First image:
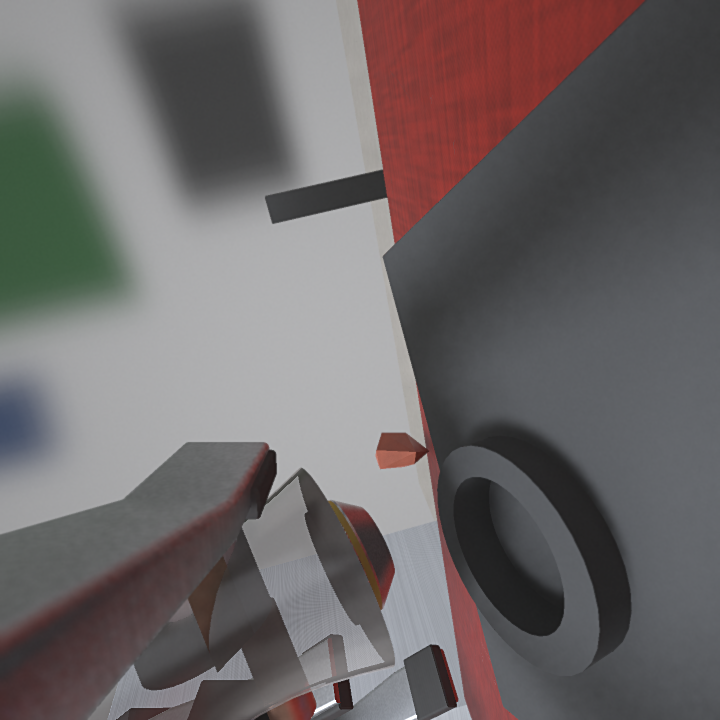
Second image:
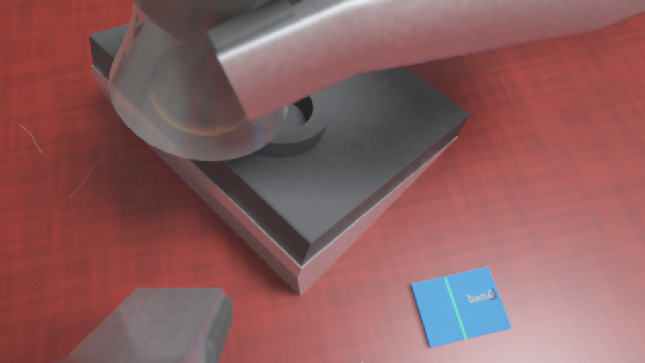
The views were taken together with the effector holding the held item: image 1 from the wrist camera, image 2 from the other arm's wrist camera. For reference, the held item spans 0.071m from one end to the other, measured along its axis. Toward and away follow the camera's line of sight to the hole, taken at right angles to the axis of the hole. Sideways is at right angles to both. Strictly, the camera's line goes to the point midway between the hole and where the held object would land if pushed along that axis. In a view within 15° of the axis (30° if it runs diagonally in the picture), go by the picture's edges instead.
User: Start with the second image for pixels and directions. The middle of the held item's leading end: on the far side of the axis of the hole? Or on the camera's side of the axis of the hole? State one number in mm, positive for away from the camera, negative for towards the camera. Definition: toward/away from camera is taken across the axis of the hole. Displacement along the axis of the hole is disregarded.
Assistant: -23.9

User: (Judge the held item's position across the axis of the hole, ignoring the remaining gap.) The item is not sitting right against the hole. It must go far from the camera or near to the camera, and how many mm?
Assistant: Far from the camera, by 23.9 mm.

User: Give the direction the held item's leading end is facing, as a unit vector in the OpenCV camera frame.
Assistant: [-0.31, 0.50, 0.81]

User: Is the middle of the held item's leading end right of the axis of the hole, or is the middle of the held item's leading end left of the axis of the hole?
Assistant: left

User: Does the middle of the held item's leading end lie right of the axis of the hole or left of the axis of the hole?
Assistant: left

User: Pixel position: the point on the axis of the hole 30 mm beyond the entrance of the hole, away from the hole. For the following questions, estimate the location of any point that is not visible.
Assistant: (288, 27)

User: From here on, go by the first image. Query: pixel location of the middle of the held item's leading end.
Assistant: (375, 540)

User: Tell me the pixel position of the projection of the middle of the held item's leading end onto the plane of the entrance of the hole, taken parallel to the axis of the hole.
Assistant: (417, 523)

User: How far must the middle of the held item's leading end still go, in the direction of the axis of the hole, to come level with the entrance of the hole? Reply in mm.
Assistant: 12.4 mm

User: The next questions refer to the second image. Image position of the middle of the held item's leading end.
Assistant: (200, 109)

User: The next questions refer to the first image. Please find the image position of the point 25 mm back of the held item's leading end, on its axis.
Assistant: (281, 594)

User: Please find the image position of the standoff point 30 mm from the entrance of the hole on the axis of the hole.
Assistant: (357, 620)

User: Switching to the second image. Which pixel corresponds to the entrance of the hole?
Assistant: (273, 100)

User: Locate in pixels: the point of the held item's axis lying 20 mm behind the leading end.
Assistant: (208, 61)

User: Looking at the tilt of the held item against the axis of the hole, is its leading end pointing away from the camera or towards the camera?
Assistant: away

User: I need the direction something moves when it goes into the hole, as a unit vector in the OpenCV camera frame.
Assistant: [-0.24, 0.63, 0.74]

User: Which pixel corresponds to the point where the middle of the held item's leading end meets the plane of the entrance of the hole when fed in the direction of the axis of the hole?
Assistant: (198, 138)

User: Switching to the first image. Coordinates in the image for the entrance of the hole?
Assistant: (500, 552)

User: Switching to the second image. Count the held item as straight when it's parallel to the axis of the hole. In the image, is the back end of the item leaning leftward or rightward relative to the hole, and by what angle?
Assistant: Rightward, 4.6°

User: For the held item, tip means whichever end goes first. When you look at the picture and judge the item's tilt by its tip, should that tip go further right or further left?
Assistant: The tip should go further right.

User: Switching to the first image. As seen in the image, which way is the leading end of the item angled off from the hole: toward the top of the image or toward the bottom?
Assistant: top
